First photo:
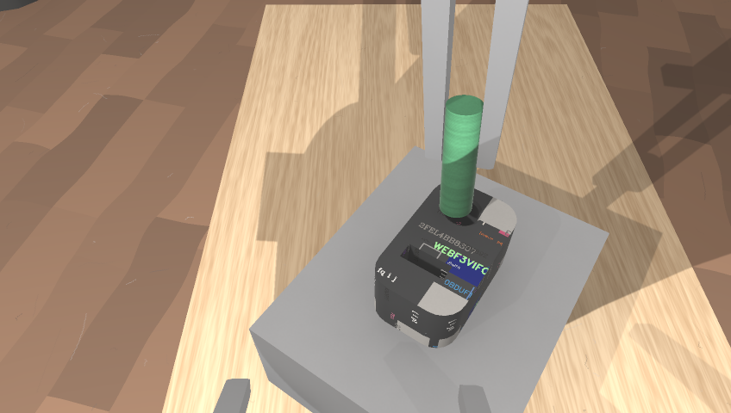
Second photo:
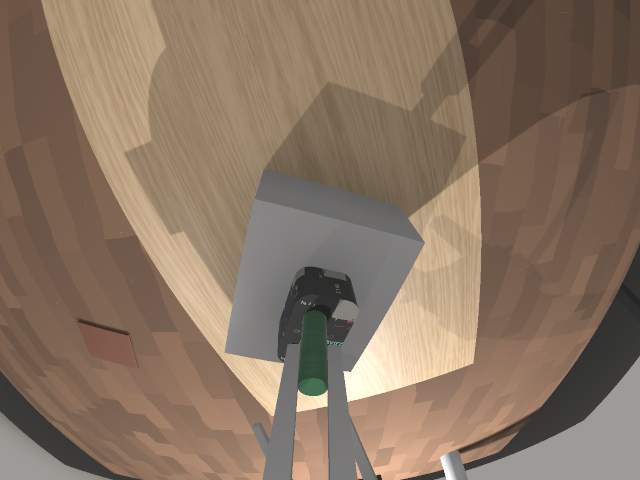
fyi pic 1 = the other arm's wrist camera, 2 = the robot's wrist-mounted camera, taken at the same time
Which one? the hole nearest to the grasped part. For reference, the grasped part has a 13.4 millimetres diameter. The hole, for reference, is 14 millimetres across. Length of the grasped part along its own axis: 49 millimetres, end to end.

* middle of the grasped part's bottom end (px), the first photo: (455, 206)
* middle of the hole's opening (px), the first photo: (462, 210)
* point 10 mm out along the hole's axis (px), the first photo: (466, 195)
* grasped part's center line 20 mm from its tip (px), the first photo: (459, 169)
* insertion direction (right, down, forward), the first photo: [0.00, 0.64, 0.76]
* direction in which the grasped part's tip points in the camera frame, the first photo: [0.05, 0.73, 0.68]
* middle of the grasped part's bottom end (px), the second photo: (314, 319)
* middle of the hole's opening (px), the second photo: (320, 315)
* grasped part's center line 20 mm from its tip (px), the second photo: (313, 343)
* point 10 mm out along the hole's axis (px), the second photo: (321, 327)
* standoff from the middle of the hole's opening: 2.7 mm
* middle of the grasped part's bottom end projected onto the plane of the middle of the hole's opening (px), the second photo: (314, 316)
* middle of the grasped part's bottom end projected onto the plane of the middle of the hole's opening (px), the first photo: (454, 210)

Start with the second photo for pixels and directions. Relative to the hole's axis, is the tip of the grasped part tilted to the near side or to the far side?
far side

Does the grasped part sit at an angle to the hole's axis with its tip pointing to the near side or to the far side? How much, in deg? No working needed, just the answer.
5.8° to the far side

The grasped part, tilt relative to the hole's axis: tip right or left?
right

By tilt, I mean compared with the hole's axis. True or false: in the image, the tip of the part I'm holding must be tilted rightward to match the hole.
False

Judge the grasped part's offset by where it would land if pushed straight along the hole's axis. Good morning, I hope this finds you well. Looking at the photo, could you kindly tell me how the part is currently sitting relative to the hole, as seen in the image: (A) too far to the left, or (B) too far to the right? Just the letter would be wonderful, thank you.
A
